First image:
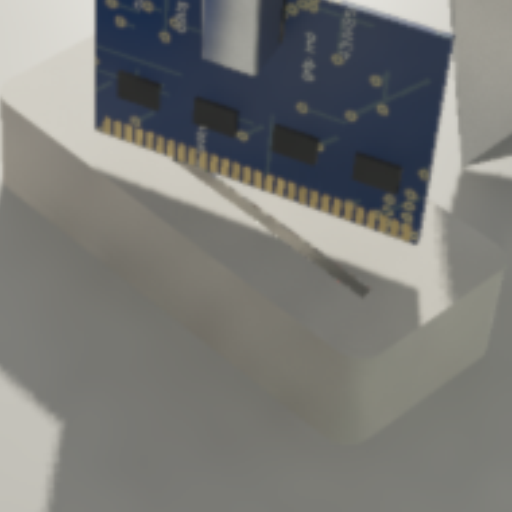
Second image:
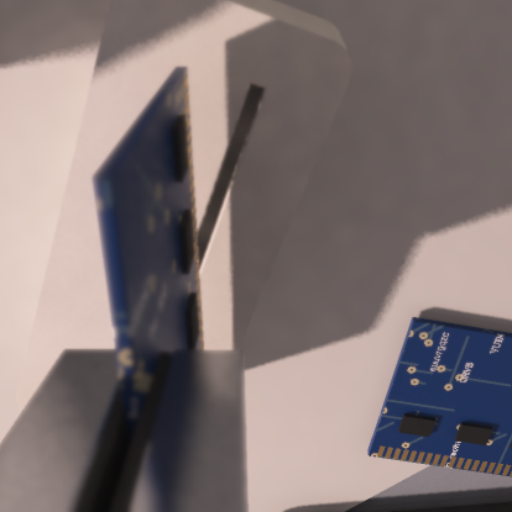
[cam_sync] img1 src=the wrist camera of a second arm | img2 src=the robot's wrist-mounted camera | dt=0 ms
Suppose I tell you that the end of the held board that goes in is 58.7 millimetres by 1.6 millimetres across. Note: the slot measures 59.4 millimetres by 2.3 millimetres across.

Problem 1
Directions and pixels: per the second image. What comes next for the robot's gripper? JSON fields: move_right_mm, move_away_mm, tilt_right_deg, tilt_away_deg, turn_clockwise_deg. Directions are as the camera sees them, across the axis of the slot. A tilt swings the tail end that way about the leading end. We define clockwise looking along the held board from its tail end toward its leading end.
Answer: {"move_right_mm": 1.5, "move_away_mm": 2.0, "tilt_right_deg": -1, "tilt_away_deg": 0, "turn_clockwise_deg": 20}
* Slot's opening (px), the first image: (235, 197)
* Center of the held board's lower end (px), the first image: (251, 184)
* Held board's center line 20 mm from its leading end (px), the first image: (259, 89)
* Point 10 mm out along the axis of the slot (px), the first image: (239, 151)
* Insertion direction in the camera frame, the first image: [0.00, 0.70, 0.71]
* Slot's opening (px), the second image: (201, 245)
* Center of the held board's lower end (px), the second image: (193, 242)
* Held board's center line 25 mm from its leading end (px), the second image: (164, 340)
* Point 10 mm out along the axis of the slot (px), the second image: (192, 277)
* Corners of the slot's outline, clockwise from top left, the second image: (250, 85), (264, 90), (162, 374), (151, 370)
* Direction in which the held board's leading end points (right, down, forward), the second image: [-0.01, -0.40, 0.92]
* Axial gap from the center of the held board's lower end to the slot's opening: 3.4 mm
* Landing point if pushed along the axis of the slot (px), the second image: (196, 233)
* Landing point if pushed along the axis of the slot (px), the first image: (250, 199)
